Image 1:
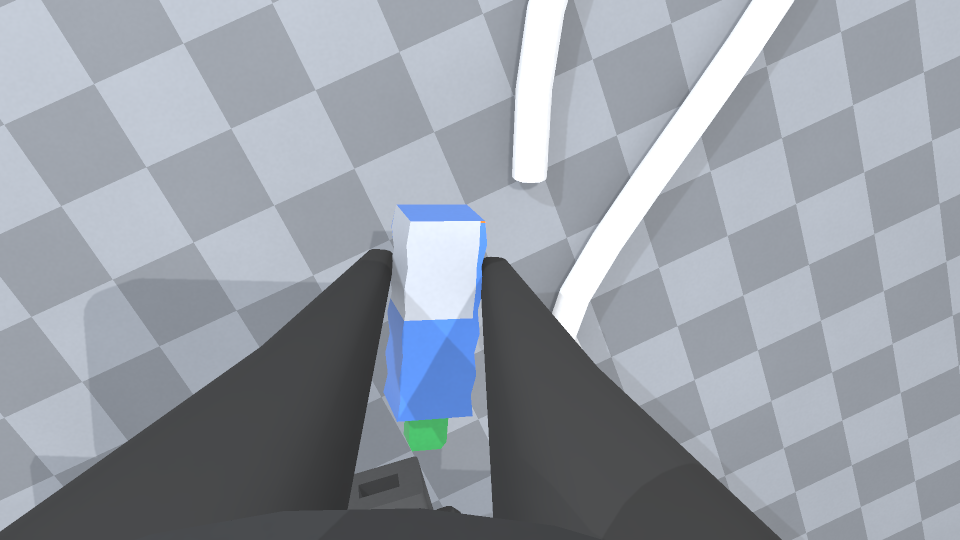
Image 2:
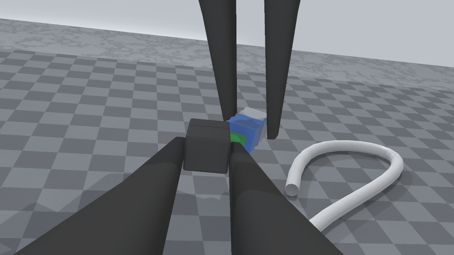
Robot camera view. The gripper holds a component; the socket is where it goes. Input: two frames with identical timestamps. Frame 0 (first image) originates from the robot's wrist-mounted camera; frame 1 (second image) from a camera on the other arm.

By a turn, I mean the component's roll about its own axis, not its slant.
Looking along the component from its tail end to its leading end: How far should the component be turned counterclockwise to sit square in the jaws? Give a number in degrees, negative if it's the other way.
-16
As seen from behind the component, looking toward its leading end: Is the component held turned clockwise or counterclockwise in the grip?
Counterclockwise
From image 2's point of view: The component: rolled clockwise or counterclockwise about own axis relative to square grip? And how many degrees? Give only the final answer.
Clockwise, 16°
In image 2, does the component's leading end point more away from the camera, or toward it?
Toward
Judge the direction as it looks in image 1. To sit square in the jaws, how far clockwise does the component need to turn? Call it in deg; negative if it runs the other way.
16
